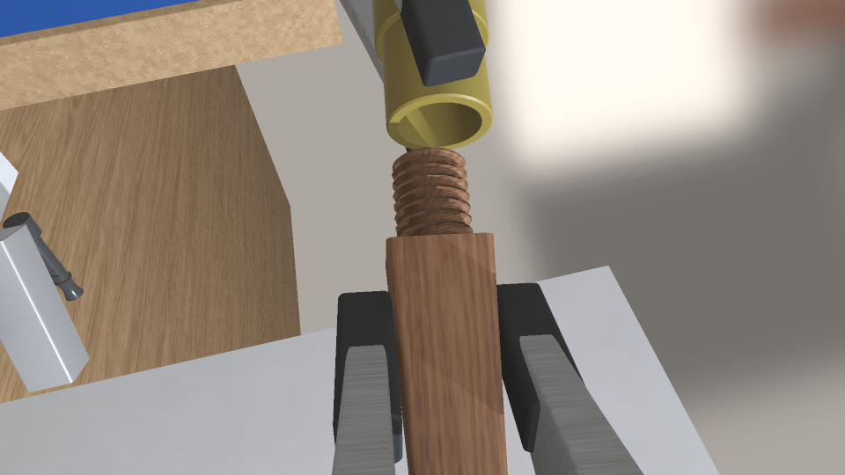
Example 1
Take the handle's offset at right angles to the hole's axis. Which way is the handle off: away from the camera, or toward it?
away

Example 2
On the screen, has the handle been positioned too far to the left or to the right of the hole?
It has been positioned too far to the left.

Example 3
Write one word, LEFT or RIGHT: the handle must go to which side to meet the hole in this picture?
RIGHT
